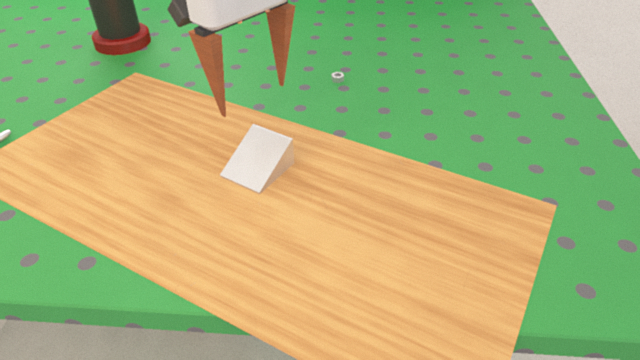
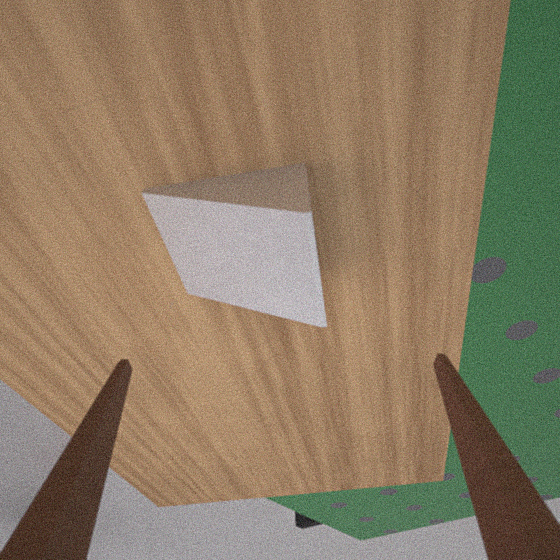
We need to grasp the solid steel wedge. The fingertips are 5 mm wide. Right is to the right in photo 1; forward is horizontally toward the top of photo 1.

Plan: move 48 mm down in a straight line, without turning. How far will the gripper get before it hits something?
All the way
